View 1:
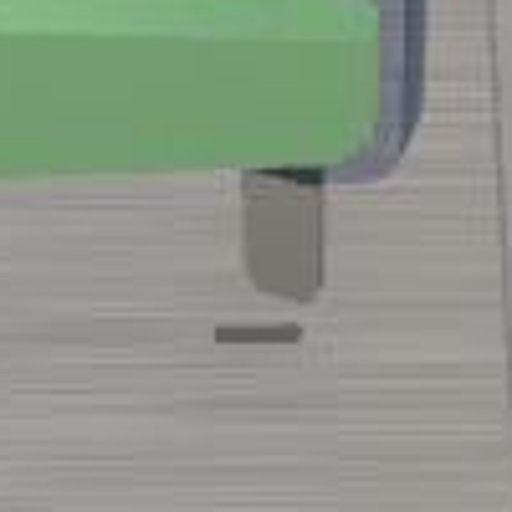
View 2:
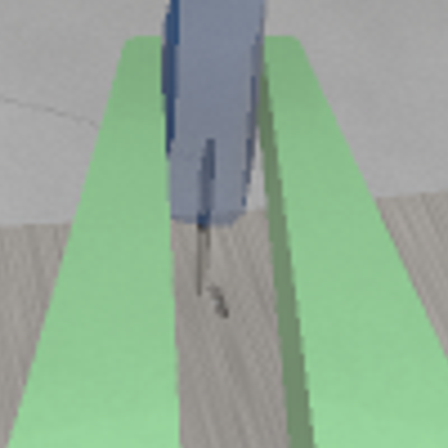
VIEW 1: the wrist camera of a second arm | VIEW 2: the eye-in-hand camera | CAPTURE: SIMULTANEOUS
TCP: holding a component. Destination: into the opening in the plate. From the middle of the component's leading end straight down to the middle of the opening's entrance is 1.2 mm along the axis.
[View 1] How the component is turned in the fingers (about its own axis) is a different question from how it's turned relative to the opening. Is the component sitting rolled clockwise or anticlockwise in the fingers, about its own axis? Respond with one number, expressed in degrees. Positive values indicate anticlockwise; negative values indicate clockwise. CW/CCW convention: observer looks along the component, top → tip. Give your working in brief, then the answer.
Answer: Across its tip, its midline runs from [258, 287] to [307, 301]
Square in the fingers, that would run from [257, 290] to [309, 297]
So it's rolled about 11° clockwise
So: -11
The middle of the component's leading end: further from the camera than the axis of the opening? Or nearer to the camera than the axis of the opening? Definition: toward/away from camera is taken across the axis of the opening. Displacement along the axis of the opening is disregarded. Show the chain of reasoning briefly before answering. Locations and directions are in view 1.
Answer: View 1: tip at [283, 294], opening at [258, 333]
View 2: tip at [200, 285], opening at [218, 301]
Let g be the gap along the axis, d the offset away from view 1's camera, and s the offset to the right in view 1
s ≈ 1.4 mm
In view 1 it looks 2.1 mm out along the axis: 0.56 g + 0.83 d = 2.1
In view 2 it looks 1.3 mm out along the axis: 0.7 g - 0.24 d + 0.67 s = 1.3
Solving: g = 1.1 mm, d = 1.8 mm
So: further
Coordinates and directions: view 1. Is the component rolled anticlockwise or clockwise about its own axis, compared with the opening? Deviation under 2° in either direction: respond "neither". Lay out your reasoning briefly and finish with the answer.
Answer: Across its tip, its midline runs from [258, 287] to [307, 301]
Matched to the opening, that would run from [257, 294] to [309, 293]
So it's rolled about 21° clockwise
So: clockwise
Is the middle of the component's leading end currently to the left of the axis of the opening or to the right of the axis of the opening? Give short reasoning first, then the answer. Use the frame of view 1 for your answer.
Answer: Tip at [283, 294], opening at [258, 333]
Gap along the axis ≈ 1.2 mm
Pushed straight in, it lands at [283, 306]
Its miss has a component of 25.3 px to the right
Scale that way ≈ 18.5 px/mm
Offset = 25.3 / 18.5 = 1.4 mm
So: right
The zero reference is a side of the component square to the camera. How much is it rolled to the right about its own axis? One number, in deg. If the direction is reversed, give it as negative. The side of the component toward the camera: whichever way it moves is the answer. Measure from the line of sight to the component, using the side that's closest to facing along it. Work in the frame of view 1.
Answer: -20
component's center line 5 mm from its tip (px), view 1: [283, 235]
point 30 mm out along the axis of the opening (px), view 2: [257, 80]
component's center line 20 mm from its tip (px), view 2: [209, 143]
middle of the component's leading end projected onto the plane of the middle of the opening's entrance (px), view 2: [199, 293]
